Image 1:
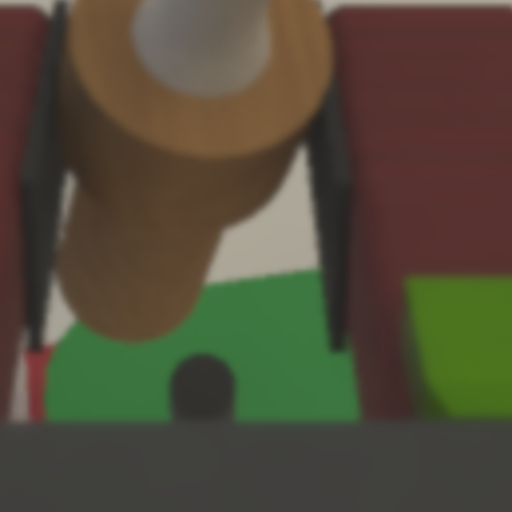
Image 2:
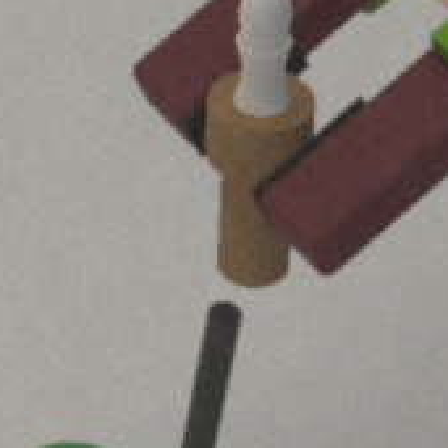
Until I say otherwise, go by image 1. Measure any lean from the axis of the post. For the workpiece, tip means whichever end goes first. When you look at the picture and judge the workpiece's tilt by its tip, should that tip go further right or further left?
The tip should go further right.
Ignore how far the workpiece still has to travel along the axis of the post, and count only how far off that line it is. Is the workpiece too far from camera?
Yes
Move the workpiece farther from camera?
No
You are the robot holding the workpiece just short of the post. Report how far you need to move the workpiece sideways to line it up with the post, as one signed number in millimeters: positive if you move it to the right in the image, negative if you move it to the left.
+6 mm
